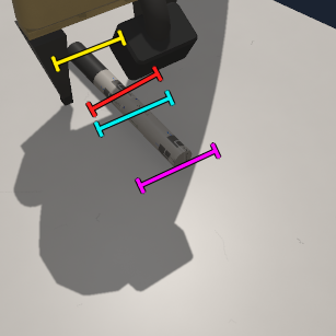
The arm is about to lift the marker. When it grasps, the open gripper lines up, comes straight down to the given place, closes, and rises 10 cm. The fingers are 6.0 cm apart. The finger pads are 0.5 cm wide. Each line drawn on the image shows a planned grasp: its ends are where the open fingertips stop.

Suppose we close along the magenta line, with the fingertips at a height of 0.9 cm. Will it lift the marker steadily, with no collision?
No.
